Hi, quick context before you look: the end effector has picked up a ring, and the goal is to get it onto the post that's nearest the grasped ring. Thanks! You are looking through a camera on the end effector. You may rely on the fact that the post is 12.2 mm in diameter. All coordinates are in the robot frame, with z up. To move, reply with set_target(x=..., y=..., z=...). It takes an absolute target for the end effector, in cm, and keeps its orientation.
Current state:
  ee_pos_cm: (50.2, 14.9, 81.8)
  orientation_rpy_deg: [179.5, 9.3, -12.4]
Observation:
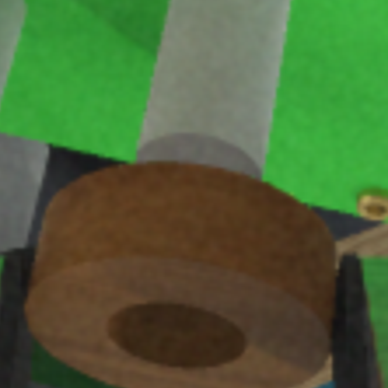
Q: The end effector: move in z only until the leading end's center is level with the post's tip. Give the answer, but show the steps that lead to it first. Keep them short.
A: Now at (50.2, 14.9, 81.8)
Move by (0.0, 0.0, -0.8)
x: 50.2 + 0.0 = 50.2
y: 14.9 + 0.0 = 14.9
z: 81.8 - 0.8 = 81.0
Answer: set_target(x=50.2, y=14.9, z=81.0)
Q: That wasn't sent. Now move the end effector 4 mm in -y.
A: set_target(x=50.2, y=14.5, z=81.8)
